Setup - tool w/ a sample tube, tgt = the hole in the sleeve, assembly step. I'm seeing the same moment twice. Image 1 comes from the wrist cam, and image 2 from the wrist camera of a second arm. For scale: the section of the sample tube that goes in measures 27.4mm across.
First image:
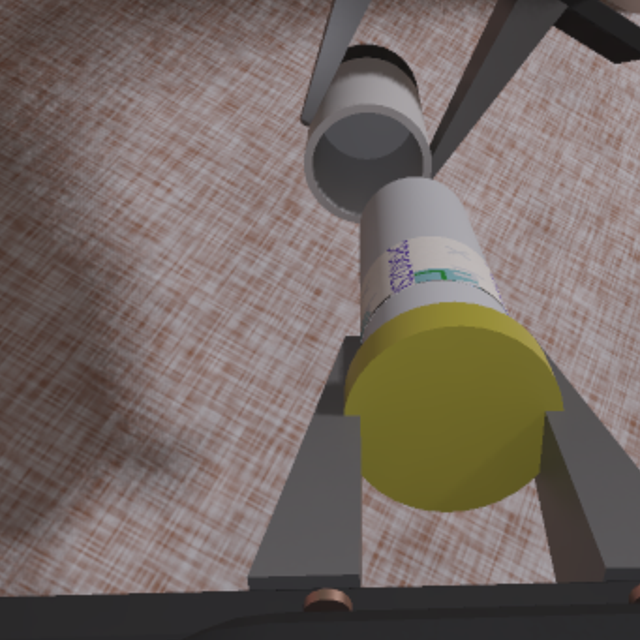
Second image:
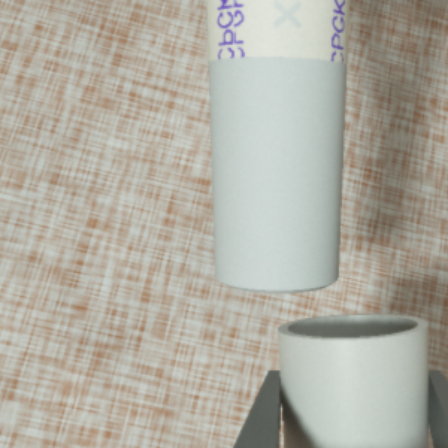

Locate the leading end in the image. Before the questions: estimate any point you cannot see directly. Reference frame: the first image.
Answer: [413, 229]
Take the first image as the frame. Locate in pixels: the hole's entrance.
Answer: [368, 166]
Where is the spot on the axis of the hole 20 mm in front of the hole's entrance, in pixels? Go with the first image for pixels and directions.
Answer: [368, 201]
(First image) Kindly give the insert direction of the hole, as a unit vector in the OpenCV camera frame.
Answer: [-0.03, -0.56, 0.83]
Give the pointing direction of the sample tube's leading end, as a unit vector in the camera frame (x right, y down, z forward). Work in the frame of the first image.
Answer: [-0.04, -0.43, 0.90]
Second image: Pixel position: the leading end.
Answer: [277, 280]
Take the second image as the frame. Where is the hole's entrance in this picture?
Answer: [351, 325]
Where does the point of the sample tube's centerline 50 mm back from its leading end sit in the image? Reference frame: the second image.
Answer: [278, 28]
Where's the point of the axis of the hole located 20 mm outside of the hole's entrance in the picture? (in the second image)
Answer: [349, 231]
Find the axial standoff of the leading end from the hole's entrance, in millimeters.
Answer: 10.0 mm
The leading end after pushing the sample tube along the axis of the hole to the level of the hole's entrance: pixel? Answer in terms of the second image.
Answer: [279, 324]
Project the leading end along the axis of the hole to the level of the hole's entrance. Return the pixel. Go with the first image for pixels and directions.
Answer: [411, 211]
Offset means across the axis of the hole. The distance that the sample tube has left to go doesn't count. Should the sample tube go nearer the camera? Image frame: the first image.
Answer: Yes
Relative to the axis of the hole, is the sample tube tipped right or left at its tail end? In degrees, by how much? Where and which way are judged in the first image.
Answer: right, 1°
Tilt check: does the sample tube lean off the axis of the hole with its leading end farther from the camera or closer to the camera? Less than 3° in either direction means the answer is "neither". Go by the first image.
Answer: farther
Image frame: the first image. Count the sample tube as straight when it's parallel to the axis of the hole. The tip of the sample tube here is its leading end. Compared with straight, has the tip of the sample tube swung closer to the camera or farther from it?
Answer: farther
